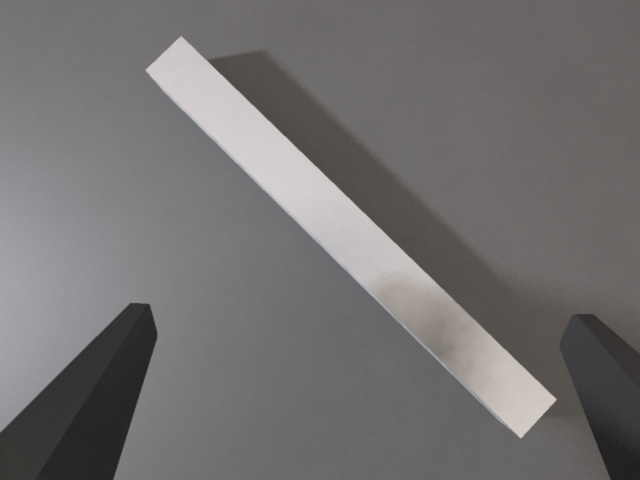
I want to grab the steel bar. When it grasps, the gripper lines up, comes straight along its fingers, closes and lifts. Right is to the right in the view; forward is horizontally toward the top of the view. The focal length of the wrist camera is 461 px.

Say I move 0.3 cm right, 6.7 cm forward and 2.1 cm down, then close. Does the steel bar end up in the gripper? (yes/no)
no

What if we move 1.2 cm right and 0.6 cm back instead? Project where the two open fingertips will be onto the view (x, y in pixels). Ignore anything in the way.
(196, 342) and (610, 352)
